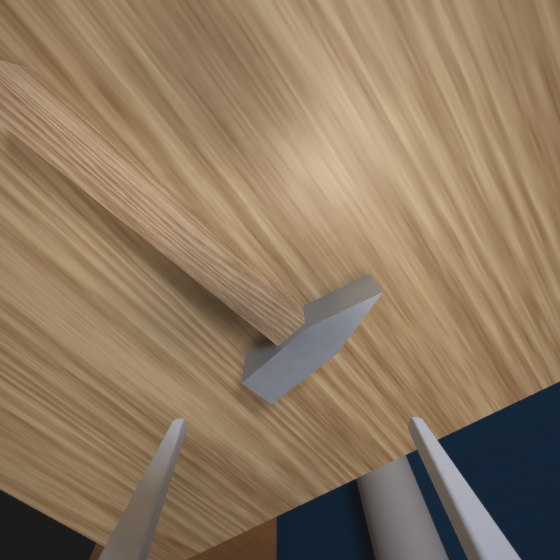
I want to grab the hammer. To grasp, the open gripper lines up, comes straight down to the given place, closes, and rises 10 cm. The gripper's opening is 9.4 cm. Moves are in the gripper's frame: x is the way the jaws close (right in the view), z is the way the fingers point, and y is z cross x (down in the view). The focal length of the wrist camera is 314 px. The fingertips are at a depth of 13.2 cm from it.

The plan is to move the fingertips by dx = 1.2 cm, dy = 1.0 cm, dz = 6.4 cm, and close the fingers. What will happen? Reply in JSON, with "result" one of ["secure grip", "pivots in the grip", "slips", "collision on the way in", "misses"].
{"result": "misses"}

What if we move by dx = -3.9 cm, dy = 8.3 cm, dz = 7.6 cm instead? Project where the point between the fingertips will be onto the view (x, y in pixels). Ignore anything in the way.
[236, 419]

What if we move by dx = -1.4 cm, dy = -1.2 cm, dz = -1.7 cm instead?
[264, 438]
